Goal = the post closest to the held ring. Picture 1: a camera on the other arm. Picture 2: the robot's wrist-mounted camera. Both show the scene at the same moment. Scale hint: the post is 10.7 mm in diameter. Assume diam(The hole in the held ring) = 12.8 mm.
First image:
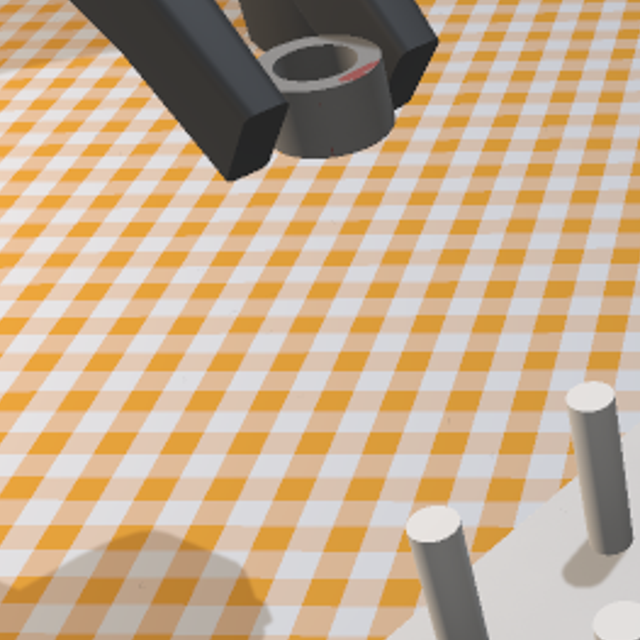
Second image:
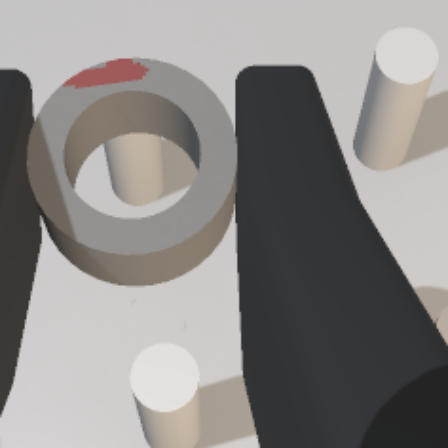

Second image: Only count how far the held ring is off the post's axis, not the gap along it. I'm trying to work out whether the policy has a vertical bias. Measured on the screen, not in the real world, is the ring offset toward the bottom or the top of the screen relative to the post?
Top

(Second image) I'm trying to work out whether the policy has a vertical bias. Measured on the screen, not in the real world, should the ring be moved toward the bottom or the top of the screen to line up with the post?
Bottom
